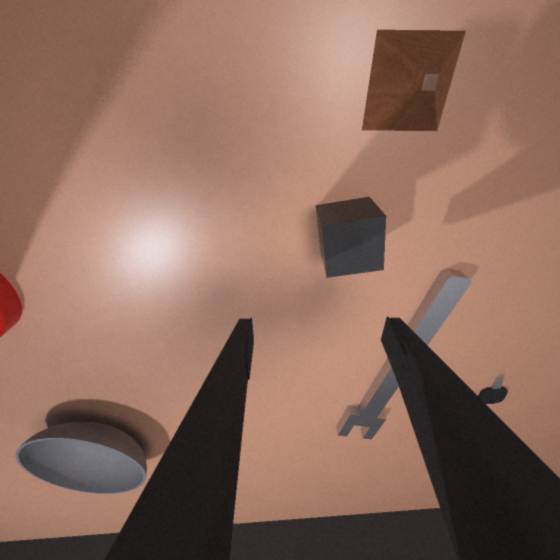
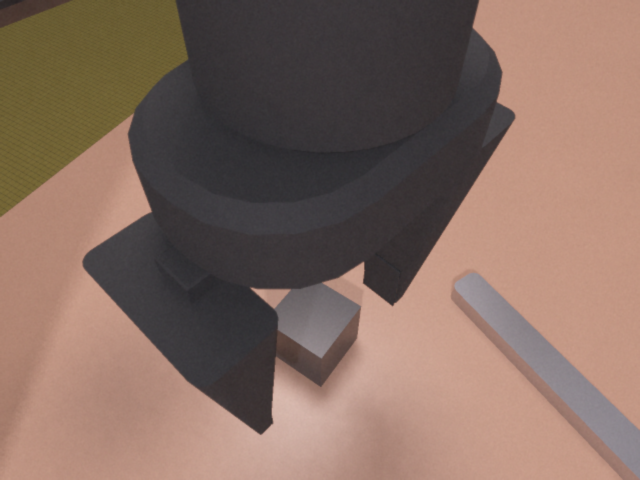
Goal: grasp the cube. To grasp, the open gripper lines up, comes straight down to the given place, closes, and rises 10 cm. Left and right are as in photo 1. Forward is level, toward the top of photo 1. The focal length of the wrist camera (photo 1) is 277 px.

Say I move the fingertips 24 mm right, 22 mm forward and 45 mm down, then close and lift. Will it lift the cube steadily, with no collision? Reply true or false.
true

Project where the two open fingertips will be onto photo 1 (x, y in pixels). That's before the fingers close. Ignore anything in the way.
(296, 251) and (407, 249)
